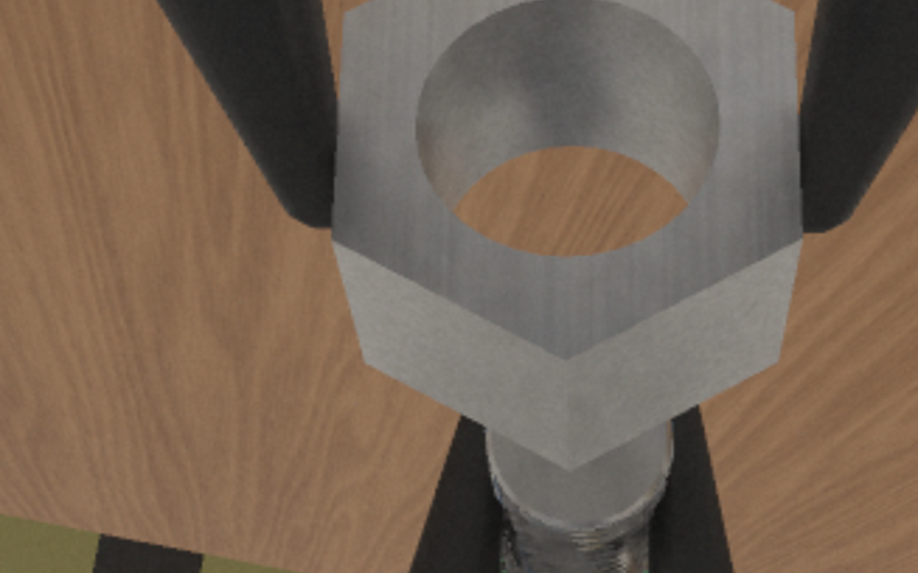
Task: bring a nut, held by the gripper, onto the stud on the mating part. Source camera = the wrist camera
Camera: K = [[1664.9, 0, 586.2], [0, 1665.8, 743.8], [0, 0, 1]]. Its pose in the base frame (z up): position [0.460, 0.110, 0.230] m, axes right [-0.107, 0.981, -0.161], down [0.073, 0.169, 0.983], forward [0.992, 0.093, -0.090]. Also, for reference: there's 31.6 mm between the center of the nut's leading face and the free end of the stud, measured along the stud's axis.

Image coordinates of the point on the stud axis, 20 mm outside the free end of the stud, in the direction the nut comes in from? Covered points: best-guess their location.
[581, 351]
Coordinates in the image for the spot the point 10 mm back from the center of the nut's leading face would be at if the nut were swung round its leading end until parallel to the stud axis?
[572, 190]
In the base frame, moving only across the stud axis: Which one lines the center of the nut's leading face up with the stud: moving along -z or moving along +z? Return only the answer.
+z
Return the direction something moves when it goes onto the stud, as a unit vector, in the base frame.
[0.99, 0.10, 0.02]
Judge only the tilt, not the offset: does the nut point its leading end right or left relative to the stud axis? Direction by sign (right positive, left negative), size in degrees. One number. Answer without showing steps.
+1.5
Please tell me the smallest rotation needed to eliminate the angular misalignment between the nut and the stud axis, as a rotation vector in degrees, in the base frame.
[-1, 10, -3]
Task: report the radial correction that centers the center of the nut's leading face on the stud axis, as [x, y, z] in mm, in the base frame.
[-0.1, 1.0, 1.7]
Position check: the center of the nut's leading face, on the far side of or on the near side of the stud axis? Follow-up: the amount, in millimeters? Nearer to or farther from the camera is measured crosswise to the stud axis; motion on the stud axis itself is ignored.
2 mm to the far side
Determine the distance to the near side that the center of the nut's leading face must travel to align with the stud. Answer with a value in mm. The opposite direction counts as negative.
+2
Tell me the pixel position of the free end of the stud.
[579, 436]
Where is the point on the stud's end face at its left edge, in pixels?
[491, 434]
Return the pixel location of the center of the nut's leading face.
[572, 260]
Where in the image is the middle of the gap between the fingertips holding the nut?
[568, 207]
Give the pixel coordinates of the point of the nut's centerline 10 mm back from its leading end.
[568, 163]
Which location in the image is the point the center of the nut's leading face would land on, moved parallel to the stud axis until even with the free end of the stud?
[570, 414]
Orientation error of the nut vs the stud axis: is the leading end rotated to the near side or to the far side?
near side
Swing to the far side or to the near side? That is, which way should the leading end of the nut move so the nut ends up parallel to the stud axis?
far side
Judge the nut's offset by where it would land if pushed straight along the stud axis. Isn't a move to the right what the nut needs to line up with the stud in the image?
Yes
